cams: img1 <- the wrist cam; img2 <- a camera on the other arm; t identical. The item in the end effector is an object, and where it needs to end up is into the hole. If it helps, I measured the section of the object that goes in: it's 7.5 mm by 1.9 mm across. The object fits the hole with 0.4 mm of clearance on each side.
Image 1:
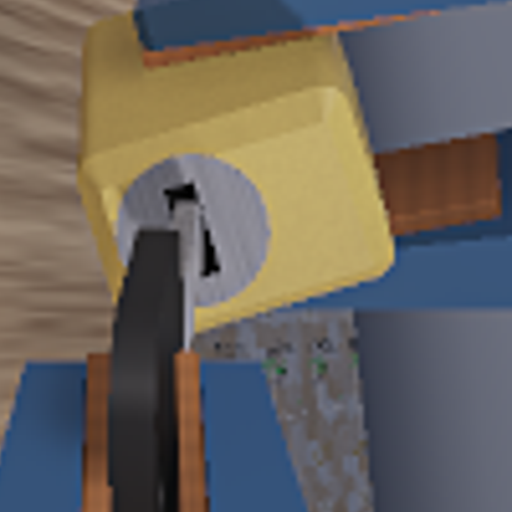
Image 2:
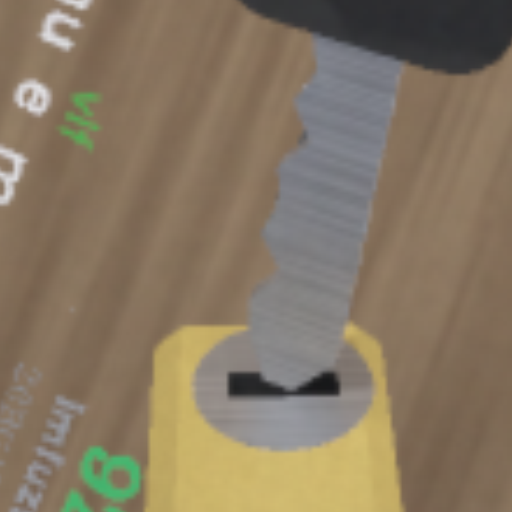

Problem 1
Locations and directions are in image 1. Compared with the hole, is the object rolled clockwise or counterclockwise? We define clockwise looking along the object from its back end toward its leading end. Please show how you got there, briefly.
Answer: Across its leading end, its midline runs from [180, 235] to [202, 236]
Matched to the hole, that would run from [180, 239] to [201, 233]
So it's rolled about 17° clockwise
So: Clockwise
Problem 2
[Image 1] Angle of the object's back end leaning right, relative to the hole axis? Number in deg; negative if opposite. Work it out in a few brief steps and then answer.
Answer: Leading end at [191, 236]
30 mm back along its center line: [160, 391]
If it were straight, that would be at [205, 469]
The difference has a component of 40.4 px left
At about 13.92 px/mm, that's 40.4 / 13.92 = 2.9 mm
Its back end leans asin(2.9 / 30) = 6° that way, so its leading end points right
So: -6
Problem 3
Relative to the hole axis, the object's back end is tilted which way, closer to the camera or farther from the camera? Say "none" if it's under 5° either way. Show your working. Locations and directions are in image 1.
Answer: Leading end at [191, 236]
30 mm back along its center line: [160, 391]
If it were straight, that would be at [205, 469]
The difference has a component of 74.0 px closer to the camera
At about 13.82 px/mm, that's 74.0 / 13.82 = 5.4 mm
Its back end leans asin(5.4 / 30) = 10° that way, so its leading end points farther from the camera
So: Closer
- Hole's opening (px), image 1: [192, 231]
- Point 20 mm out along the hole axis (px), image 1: [201, 375]
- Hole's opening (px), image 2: [283, 384]
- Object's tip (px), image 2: [281, 377]
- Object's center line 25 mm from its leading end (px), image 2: [349, 60]
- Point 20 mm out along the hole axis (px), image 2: [284, 135]
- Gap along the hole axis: 0.4 mm
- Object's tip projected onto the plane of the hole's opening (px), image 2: [281, 382]
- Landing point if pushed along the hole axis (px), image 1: [191, 233]
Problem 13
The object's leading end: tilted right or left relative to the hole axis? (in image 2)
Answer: Left
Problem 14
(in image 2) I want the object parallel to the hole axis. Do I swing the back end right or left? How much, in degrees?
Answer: Left, 11°
